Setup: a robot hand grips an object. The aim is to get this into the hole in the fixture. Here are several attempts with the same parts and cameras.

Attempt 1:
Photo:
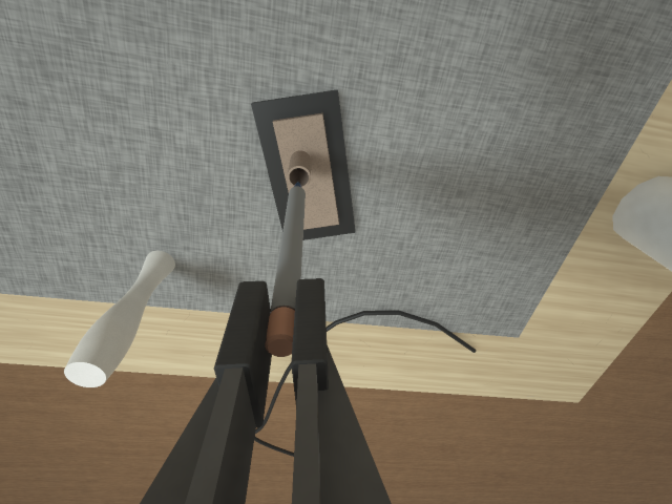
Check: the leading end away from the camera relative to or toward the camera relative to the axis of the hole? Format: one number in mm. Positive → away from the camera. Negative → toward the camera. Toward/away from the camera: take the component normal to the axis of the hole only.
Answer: 0.0
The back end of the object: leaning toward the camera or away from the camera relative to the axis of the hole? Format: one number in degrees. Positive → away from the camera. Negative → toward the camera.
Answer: 0
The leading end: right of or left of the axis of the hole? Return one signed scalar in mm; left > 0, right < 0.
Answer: 0.0
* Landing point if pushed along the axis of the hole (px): [298, 177]

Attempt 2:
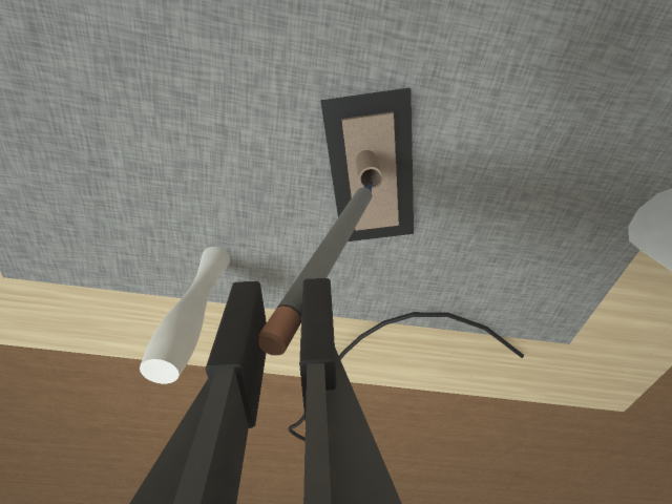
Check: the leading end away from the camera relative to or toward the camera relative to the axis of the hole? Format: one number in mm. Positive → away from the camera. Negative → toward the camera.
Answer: 0.0
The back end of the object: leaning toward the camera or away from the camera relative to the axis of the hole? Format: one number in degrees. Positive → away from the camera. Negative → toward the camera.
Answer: -5
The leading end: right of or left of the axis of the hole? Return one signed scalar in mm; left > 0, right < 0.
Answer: -0.2
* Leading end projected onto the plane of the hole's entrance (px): [370, 178]

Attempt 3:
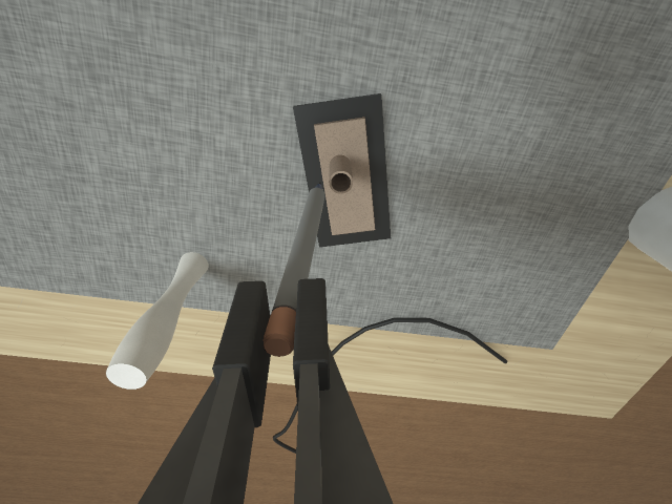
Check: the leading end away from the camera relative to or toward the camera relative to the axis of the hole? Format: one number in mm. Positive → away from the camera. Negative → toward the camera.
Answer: 0.0
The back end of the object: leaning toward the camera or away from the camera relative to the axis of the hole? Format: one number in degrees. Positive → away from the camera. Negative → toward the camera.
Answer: 0
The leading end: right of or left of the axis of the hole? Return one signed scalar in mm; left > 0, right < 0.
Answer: 13.8
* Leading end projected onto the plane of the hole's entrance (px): [320, 182]
